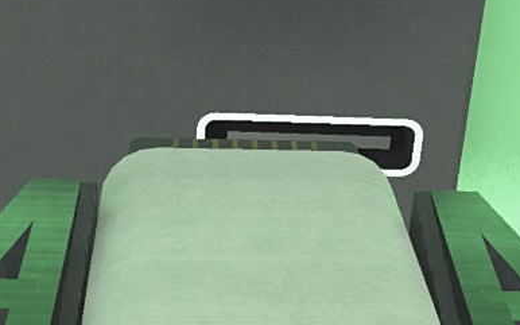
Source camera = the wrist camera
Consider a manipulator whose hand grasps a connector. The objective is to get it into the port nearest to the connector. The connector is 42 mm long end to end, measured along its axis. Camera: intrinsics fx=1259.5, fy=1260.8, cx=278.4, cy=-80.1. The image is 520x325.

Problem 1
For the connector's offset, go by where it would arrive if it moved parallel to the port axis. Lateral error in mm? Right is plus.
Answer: -7 mm
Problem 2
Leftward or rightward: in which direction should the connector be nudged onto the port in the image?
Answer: Rightward
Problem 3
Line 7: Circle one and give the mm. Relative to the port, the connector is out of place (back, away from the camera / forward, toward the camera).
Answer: Forward, toward the camera, 6 mm
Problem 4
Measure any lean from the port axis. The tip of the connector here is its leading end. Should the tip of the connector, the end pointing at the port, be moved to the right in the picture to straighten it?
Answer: Yes
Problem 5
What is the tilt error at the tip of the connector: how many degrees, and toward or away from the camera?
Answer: 11° away from the camera
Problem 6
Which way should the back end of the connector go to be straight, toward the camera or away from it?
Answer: Away from the camera, by 11°.
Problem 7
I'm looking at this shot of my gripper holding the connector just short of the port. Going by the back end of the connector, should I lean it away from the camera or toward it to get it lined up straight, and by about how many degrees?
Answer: Away from the camera, 11°
